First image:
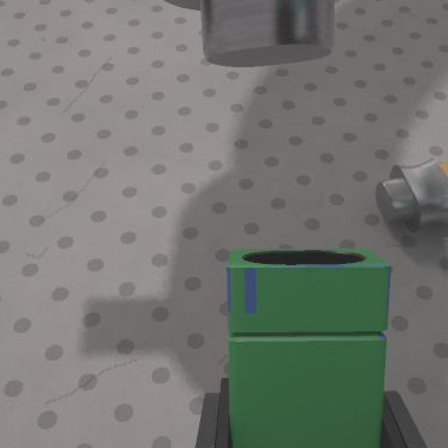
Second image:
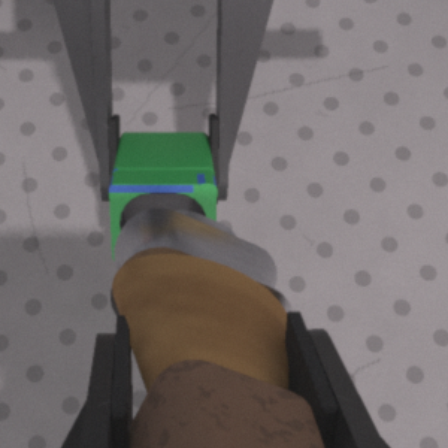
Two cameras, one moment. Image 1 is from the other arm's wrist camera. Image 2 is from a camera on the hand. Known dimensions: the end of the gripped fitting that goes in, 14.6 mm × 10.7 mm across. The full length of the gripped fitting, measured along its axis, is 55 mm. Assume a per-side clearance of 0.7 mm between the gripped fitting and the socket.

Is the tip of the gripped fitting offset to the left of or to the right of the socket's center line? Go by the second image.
Right

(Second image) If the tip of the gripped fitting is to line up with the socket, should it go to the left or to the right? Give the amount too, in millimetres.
Left, 5.0 mm

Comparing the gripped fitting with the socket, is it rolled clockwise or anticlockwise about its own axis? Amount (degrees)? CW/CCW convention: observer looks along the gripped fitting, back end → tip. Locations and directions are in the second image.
Clockwise, 25 degrees

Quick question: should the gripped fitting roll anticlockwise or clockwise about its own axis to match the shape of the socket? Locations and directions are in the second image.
Anticlockwise

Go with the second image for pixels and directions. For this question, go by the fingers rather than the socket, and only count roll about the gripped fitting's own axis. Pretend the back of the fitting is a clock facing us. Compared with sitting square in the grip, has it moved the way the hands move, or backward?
It has moved the way the hands move, 25°.

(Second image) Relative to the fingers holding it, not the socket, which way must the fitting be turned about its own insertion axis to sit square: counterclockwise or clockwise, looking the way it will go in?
Counterclockwise

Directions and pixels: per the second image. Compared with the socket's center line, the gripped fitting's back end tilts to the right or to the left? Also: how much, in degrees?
Right, 2 degrees

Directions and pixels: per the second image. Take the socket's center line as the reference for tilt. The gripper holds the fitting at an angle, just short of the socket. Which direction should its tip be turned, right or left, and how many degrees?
Right, 2 degrees

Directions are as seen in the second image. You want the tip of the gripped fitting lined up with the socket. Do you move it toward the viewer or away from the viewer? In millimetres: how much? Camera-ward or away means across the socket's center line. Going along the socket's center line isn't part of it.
Away, 6.6 mm

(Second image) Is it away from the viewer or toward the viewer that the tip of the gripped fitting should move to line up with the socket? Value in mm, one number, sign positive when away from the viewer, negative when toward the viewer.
6.6
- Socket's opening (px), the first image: [303, 256]
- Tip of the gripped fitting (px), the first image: [268, 56]
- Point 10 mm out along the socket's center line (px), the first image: [304, 179]
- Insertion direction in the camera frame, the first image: [0.00, 0.97, 0.26]
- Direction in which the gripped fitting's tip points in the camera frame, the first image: [0.04, 0.96, 0.26]
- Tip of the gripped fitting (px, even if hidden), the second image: [193, 245]
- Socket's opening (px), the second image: [163, 224]
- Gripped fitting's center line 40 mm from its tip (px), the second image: [218, 411]
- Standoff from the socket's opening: 23.3 mm
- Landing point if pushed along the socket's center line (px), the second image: [189, 191]
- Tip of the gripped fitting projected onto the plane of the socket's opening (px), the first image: [268, 265]

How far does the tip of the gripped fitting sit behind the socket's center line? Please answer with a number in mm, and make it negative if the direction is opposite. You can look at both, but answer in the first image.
-7.0

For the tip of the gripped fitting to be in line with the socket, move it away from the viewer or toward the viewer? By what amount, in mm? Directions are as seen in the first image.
Away, 7.0 mm
